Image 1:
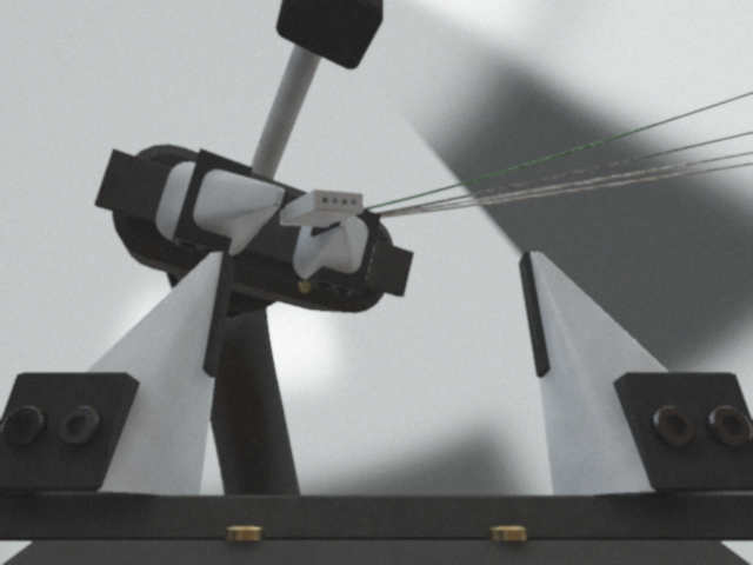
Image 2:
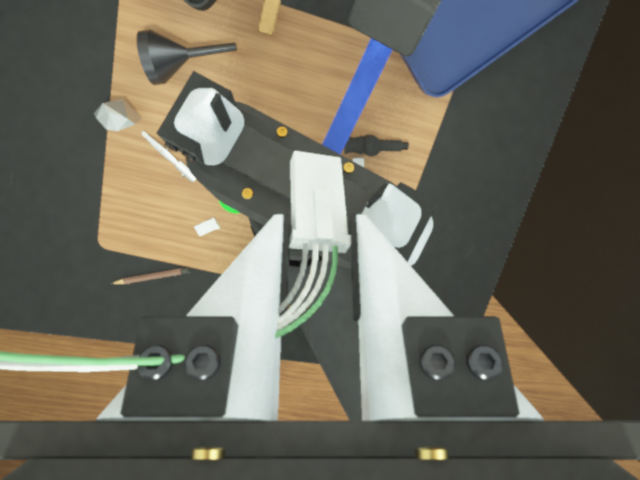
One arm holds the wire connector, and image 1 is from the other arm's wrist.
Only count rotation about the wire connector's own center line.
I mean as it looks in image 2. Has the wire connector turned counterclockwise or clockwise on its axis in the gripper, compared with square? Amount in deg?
16.2° clockwise
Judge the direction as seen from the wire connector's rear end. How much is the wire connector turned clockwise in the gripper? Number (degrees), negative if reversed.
16.2
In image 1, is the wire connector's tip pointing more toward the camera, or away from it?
toward
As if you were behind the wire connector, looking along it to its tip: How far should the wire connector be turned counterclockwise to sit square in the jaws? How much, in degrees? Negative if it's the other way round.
16.2
